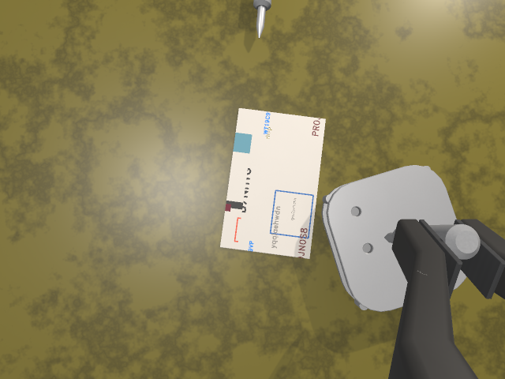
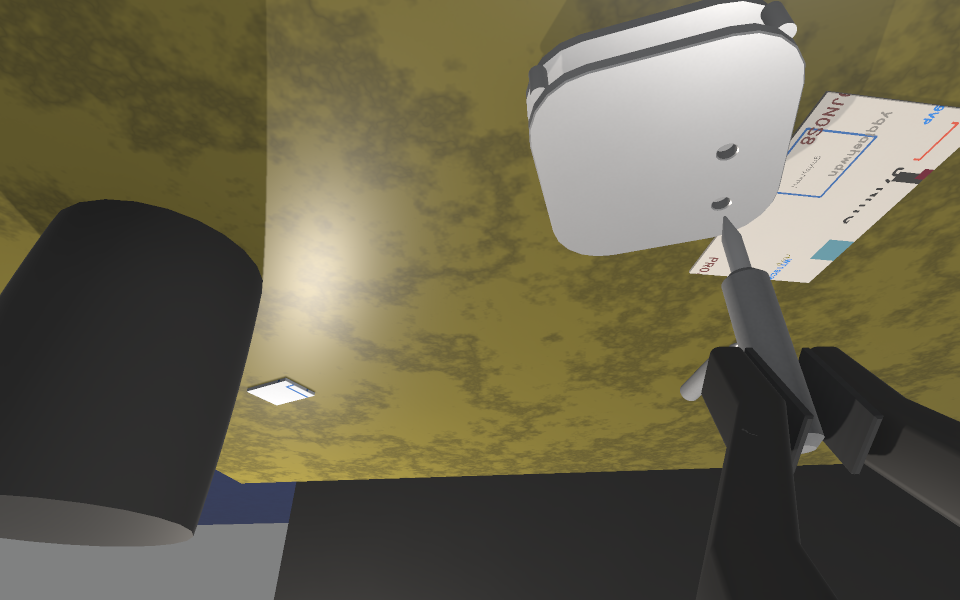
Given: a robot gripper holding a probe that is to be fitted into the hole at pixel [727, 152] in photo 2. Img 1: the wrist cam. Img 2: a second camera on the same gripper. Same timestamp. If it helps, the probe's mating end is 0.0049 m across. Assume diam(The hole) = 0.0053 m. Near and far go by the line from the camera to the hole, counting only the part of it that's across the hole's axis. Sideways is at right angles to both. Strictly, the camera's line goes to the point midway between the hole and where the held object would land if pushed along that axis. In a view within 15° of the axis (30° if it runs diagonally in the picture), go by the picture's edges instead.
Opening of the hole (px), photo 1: [368, 248]
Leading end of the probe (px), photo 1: [384, 237]
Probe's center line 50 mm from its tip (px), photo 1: [442, 240]
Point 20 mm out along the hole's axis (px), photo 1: [382, 252]
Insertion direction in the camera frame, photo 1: [0.00, 0.07, 1.00]
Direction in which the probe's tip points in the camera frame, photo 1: [0.00, 0.12, 0.99]
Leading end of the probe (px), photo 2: [724, 216]
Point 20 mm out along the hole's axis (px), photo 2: [747, 204]
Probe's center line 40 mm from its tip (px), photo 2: [766, 350]
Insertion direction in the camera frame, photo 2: [0.00, -0.83, 0.56]
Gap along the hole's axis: 17.5 mm
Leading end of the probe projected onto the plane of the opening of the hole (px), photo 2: [708, 172]
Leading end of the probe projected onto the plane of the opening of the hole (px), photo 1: [372, 235]
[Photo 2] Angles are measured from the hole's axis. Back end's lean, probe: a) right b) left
b
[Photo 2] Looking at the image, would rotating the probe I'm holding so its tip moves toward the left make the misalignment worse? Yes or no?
No
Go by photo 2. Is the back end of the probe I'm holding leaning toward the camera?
No.
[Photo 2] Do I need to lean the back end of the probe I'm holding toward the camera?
Yes.
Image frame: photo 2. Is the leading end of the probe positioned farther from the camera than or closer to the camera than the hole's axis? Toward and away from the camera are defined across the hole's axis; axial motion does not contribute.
Farther
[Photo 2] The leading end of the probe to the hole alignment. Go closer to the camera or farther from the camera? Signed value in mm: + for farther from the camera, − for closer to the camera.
-4.7
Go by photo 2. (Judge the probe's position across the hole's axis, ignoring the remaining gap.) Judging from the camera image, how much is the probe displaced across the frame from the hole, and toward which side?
6.1 mm toward the left
